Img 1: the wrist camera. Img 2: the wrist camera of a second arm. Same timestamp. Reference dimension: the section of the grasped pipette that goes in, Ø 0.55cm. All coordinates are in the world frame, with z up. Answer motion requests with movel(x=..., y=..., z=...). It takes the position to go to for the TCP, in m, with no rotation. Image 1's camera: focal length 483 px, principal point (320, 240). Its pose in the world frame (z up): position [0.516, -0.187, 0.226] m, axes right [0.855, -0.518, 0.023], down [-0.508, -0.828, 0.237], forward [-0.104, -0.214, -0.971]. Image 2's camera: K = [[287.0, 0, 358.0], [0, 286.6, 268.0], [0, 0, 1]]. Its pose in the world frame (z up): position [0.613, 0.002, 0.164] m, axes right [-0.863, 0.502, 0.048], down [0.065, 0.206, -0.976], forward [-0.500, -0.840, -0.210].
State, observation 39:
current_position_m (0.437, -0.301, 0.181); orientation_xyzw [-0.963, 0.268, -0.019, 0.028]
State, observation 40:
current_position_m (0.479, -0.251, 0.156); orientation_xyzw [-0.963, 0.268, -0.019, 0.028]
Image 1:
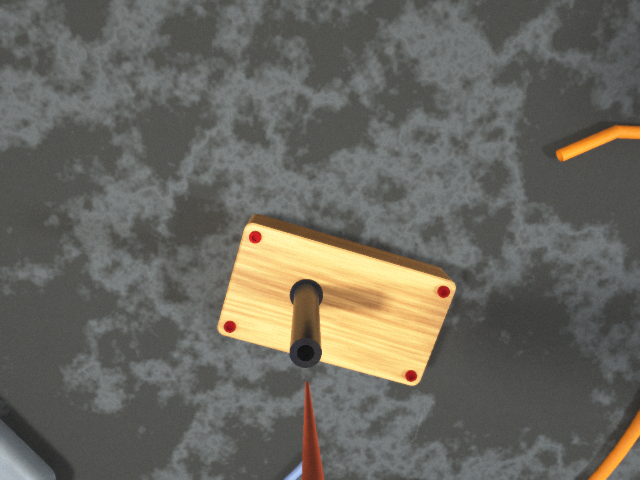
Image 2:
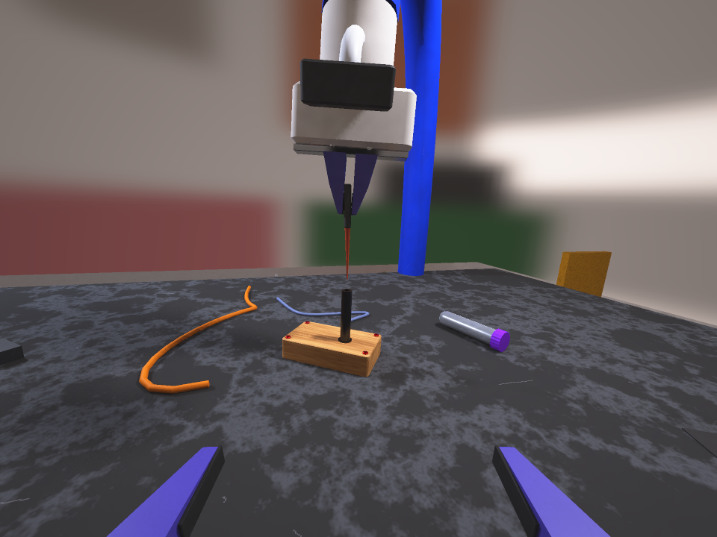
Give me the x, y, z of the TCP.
(0.479, -0.251, 0.156)

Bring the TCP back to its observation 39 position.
movel(x=0.437, y=-0.301, z=0.181)

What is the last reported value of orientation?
[-0.963, 0.268, -0.019, 0.028]

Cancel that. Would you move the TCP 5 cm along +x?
movel(x=0.529, y=-0.251, z=0.156)
